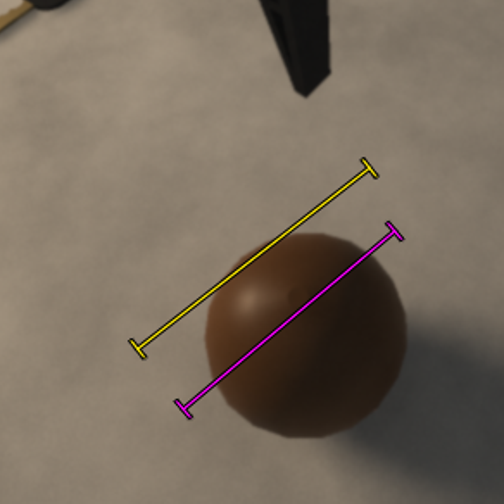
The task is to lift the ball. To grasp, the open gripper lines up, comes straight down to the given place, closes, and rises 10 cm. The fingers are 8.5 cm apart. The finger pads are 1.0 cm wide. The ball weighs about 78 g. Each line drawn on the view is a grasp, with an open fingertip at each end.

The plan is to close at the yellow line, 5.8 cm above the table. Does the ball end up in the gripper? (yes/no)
no
